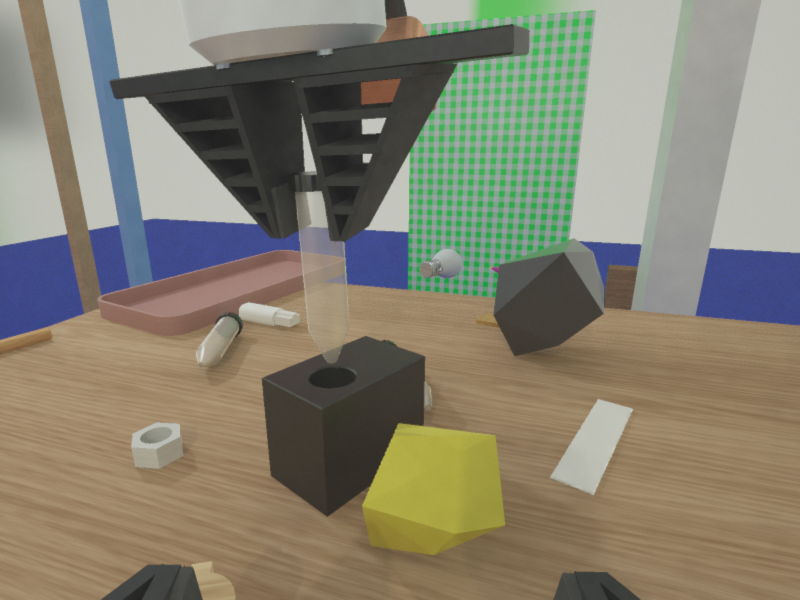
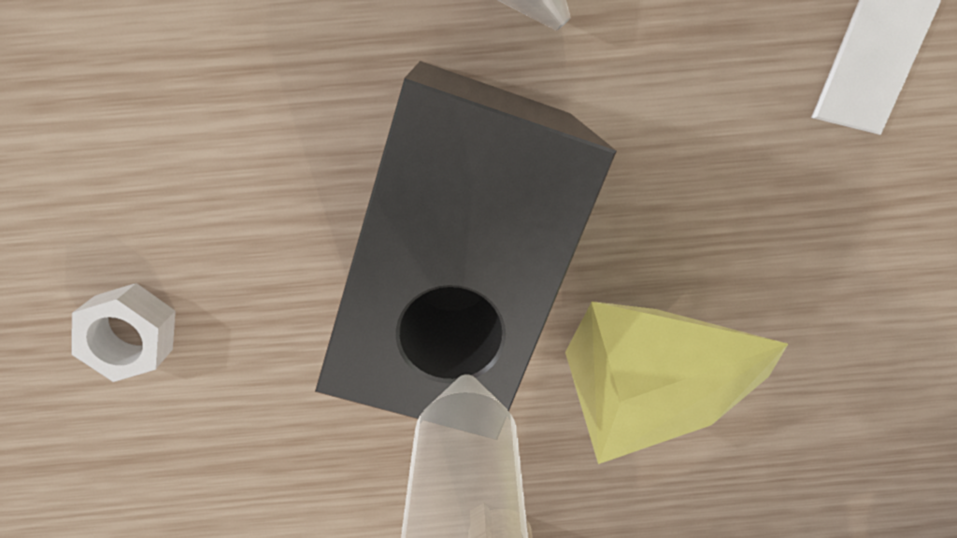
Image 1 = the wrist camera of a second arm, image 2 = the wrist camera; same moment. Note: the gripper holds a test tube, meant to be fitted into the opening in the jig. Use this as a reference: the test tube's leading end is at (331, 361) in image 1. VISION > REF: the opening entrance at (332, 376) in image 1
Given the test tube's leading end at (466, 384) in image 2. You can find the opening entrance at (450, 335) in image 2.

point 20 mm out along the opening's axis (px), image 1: (330, 328)
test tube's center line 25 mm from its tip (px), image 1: (326, 297)
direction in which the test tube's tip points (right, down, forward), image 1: [0.04, 0.94, 0.33]
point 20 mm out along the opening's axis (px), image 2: (449, 397)
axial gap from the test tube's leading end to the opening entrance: 8.9 mm
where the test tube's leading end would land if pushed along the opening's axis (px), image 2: (466, 358)
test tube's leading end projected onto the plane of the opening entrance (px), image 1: (332, 382)
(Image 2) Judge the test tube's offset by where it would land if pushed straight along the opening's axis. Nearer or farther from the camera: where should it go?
nearer
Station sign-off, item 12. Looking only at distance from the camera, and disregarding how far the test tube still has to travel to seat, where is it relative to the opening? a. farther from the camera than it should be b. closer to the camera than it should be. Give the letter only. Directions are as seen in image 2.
a
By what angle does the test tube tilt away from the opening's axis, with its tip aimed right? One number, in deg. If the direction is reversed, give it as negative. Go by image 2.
1
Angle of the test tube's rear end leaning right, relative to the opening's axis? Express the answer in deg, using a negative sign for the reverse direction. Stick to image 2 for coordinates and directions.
-1
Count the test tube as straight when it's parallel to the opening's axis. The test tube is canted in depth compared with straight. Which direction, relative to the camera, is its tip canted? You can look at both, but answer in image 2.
Toward the camera
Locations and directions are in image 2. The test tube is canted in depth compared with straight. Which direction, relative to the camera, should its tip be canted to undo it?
Away from the camera
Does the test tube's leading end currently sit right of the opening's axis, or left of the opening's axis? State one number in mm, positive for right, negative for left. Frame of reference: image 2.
2.7
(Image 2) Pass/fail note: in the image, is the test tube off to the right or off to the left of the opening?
Off to the right
